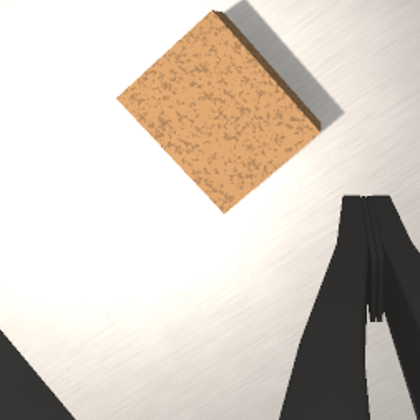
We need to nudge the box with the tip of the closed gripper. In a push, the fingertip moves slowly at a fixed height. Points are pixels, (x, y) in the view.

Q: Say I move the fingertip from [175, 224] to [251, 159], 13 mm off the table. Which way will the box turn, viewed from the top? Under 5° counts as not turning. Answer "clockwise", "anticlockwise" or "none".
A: anticlockwise
